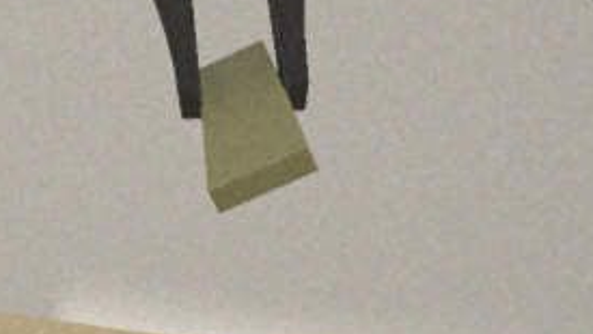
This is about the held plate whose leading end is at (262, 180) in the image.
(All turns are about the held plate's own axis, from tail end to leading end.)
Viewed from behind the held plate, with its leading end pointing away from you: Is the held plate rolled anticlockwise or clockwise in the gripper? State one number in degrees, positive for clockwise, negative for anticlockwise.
20.9
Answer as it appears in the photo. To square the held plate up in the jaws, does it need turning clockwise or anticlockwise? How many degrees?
clockwise, 20.9°
